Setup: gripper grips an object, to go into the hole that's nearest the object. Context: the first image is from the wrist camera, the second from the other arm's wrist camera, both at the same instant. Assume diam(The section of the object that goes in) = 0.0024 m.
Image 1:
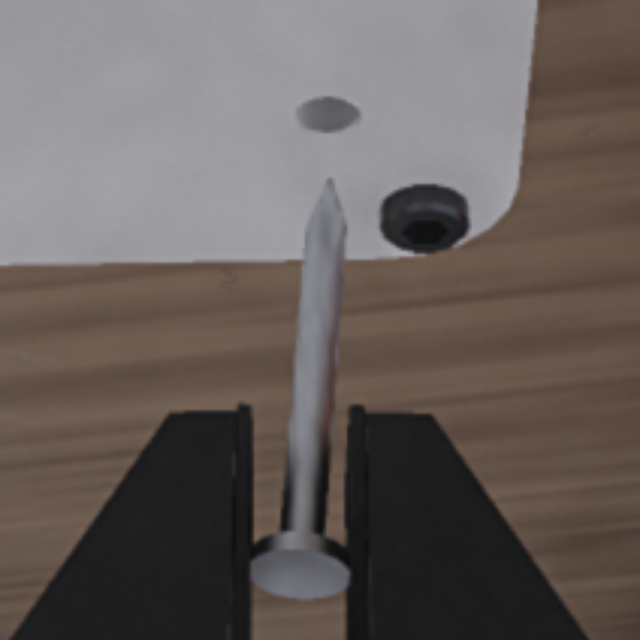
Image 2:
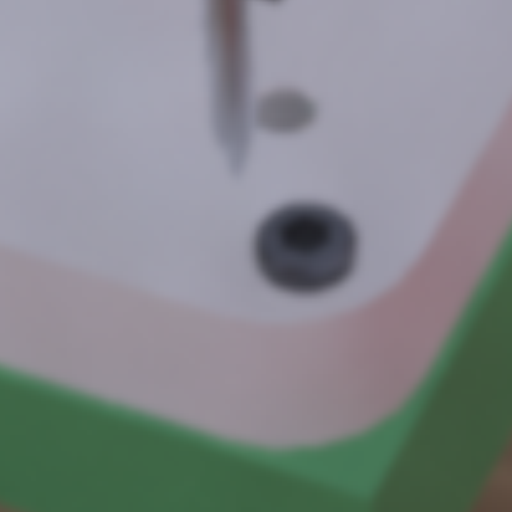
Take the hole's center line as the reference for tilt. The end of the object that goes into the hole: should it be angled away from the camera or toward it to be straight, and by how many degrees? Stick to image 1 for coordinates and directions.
Toward the camera, 5°
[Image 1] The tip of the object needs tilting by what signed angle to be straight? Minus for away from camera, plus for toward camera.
+5°
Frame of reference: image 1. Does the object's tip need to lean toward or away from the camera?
It needs to lean toward the camera.
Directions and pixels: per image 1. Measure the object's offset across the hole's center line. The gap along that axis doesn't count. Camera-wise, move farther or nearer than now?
Nearer
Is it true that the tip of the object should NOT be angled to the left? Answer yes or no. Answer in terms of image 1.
no
